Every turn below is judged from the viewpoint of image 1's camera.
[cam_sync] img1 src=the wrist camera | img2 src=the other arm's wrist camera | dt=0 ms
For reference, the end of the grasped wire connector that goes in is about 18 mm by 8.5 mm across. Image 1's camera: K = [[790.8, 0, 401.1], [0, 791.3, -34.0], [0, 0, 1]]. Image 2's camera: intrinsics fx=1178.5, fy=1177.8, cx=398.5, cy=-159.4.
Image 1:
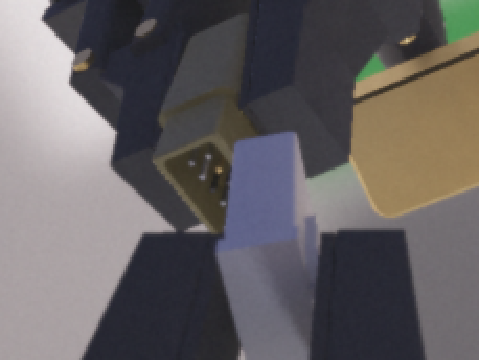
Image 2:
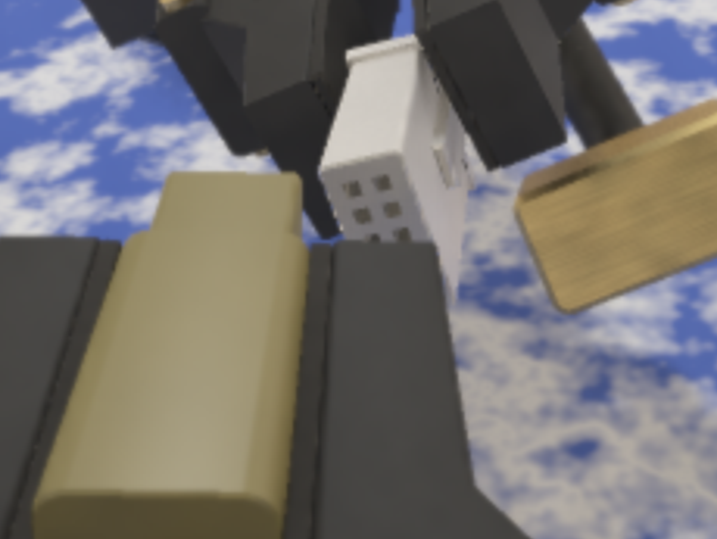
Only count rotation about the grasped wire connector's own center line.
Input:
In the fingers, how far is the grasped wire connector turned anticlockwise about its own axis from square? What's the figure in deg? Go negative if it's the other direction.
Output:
7
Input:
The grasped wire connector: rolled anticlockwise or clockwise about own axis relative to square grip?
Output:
anticlockwise
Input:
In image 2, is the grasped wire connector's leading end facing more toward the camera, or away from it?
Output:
toward
